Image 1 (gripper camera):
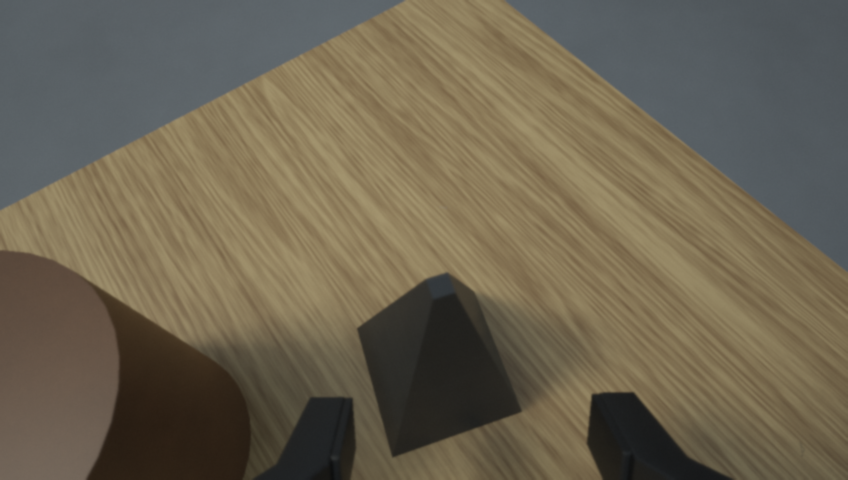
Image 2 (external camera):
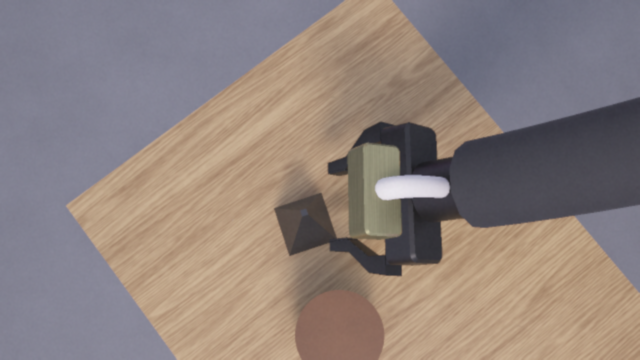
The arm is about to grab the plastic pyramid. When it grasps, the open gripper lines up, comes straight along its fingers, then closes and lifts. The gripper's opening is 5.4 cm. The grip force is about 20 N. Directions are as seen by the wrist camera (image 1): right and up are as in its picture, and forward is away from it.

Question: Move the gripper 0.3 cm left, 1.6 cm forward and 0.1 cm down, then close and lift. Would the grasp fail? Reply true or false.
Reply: true

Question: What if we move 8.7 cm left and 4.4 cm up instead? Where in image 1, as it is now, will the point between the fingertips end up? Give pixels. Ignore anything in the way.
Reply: [96, 229]

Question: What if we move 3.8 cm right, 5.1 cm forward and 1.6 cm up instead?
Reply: [570, 318]

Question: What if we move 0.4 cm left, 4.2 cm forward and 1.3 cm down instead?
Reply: [447, 411]

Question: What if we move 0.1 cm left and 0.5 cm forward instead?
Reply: [466, 412]
